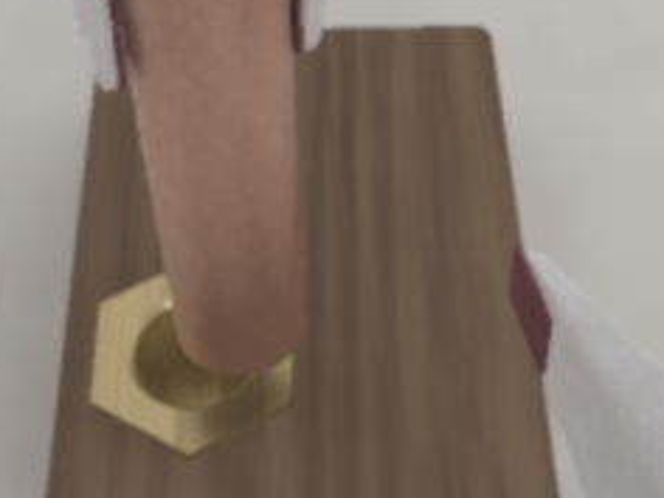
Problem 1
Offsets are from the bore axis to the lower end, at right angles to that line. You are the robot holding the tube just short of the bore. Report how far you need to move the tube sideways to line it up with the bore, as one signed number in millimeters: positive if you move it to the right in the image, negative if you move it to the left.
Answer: -7.4 mm
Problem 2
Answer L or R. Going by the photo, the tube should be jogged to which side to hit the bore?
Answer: L
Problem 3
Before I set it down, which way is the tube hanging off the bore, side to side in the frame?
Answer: Right
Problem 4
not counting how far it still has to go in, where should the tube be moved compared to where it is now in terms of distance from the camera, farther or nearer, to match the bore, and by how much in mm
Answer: farther, 4.2 mm
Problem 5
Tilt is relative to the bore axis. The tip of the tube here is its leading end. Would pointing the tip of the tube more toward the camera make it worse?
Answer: Yes
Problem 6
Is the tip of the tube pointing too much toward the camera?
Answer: Yes
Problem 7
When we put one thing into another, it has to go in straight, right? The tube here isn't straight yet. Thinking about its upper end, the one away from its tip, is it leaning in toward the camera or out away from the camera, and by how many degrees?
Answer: Out away from the camera, 4 degrees.
